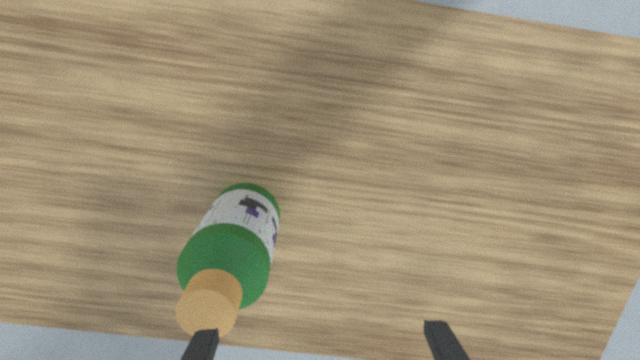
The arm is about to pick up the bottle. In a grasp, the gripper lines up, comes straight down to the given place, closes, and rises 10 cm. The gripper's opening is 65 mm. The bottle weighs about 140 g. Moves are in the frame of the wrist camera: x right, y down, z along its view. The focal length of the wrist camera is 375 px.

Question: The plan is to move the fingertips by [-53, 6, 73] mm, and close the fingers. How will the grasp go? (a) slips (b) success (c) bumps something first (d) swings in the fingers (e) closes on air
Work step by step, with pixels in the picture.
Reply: Open fingertips: [152, 287] and [280, 282]
Their height above the table: 99 mm
Way in: clear.
The fingers overlap it by 18 mm from their tips.
Width at the pads: 27 mm
Once gripped, the pads press on it about 10° from head-on.
Weight: about 140 g
Center of mass: [234, 245], 4 mm horizontally from the middle of where it's gripped
The pads can hold that.
Answer: b
